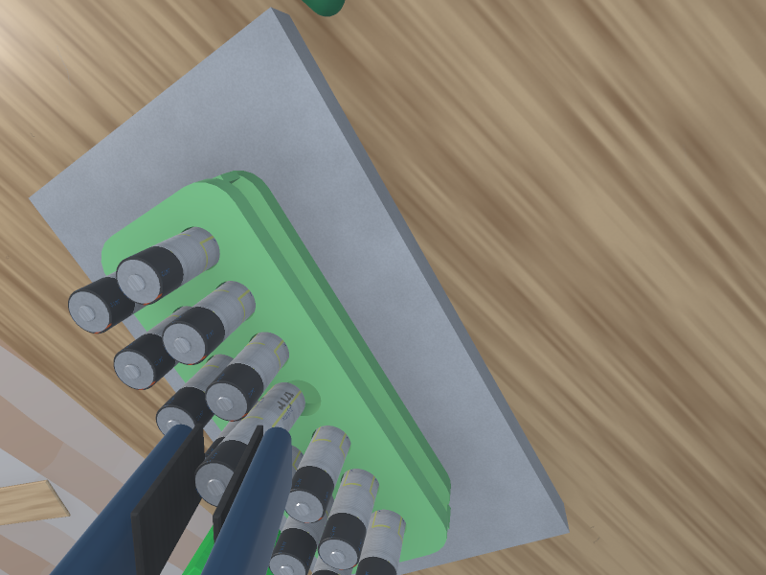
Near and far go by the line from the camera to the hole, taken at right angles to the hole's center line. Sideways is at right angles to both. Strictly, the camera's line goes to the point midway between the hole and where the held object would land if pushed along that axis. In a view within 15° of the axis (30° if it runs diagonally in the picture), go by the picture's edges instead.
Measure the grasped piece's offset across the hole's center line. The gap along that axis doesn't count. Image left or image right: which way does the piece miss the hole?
Image left

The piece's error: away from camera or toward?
Away from the camera.

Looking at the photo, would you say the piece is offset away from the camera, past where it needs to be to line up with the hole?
Yes

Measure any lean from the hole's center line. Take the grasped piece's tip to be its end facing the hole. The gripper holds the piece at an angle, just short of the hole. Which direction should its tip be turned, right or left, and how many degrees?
Left, 4 degrees

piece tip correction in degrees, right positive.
-4

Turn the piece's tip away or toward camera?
toward

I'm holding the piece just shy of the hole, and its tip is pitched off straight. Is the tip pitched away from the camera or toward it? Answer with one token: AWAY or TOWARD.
AWAY
